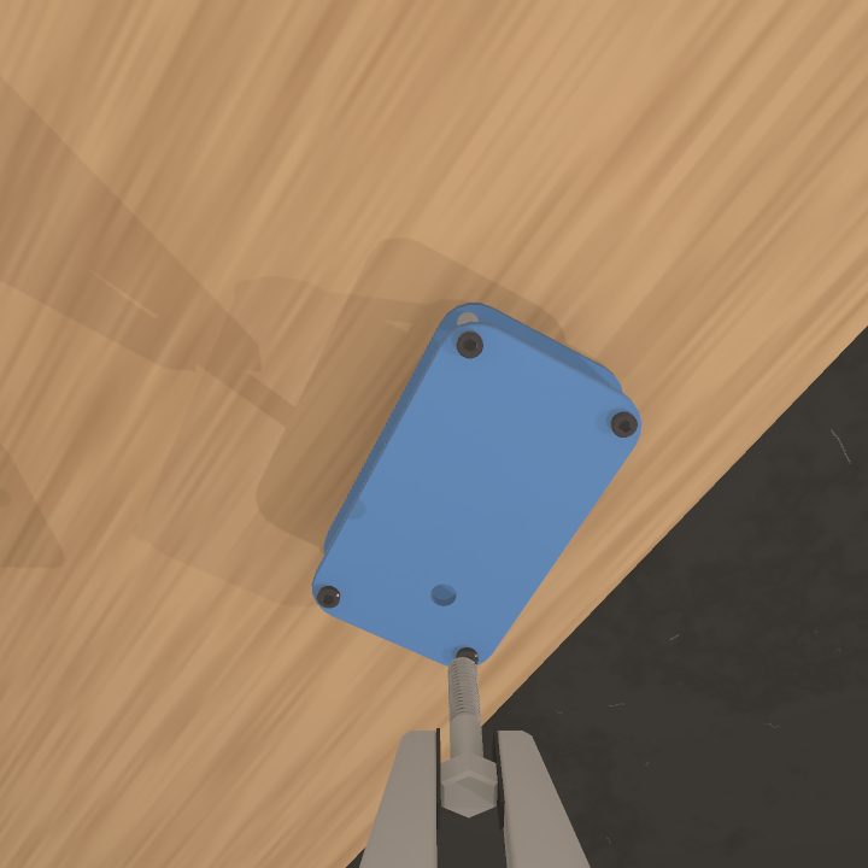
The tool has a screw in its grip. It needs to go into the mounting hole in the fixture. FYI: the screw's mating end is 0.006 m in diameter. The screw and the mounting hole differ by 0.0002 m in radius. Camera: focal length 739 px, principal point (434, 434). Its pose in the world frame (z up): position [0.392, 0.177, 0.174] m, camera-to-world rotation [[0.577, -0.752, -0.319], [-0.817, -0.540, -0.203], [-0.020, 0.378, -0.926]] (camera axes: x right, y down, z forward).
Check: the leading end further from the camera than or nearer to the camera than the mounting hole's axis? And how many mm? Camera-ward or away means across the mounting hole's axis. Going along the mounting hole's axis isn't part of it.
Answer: 3 mm nearer

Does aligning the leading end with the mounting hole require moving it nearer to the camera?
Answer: No

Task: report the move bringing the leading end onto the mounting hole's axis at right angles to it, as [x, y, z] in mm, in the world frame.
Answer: [-5.1, 1.4, 0.0]

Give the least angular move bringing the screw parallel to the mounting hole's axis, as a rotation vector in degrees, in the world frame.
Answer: [-1, 0, 0]

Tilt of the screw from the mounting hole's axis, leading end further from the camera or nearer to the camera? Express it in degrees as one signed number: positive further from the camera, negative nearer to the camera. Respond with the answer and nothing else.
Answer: 0

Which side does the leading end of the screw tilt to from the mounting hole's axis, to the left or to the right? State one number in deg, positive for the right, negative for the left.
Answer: -1

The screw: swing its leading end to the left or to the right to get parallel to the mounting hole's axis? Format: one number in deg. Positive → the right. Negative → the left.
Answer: 1
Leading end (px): (462, 668)
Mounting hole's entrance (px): (443, 595)
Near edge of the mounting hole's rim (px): (443, 584)
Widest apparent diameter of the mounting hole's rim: 26 px
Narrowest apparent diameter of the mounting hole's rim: 22 px
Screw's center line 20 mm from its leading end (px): (466, 743)
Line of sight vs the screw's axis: 40°
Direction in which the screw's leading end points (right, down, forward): [0.00, -0.38, 0.92]
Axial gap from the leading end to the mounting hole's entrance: 30 mm
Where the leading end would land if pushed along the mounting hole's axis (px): (460, 583)
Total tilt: 1°
